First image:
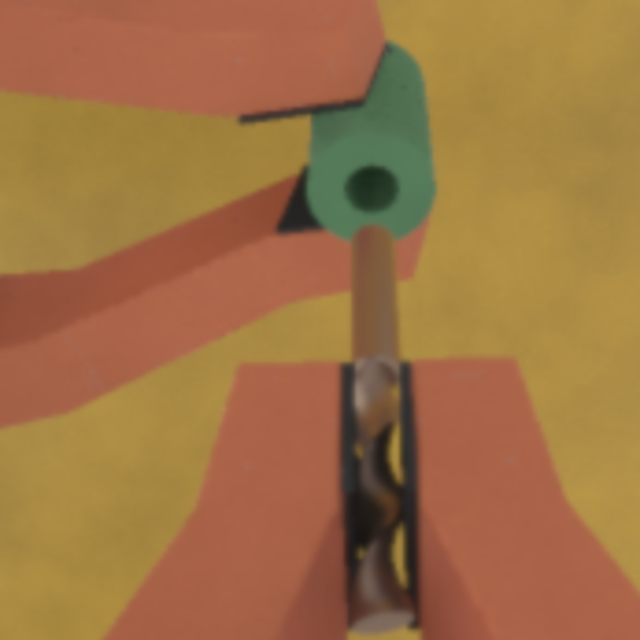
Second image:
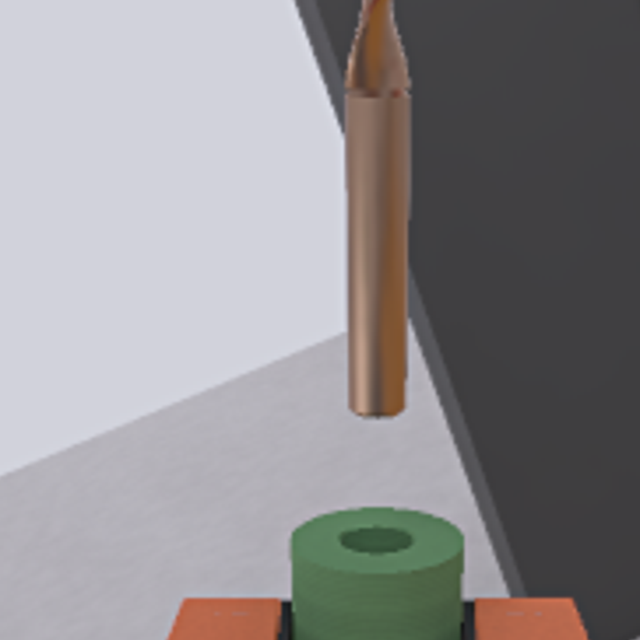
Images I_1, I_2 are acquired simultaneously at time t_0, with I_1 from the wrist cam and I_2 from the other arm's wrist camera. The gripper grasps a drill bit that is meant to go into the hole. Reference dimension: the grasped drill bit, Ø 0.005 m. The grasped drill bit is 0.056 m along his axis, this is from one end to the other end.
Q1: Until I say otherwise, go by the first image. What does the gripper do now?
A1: It's lined up and straight, so guide it straight in.
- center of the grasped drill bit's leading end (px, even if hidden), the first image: [373, 241]
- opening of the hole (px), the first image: [371, 190]
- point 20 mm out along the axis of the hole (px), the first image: [374, 282]
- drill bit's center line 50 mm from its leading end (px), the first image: [381, 564]
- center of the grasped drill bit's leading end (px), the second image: [377, 411]
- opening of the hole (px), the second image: [377, 538]
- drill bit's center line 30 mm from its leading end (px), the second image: [377, 19]
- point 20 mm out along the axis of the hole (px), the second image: [377, 312]
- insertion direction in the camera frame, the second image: [0.00, 0.90, 0.44]
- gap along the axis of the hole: 11.6 mm
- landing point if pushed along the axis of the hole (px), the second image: [377, 538]
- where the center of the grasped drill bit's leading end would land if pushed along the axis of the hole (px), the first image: [371, 190]
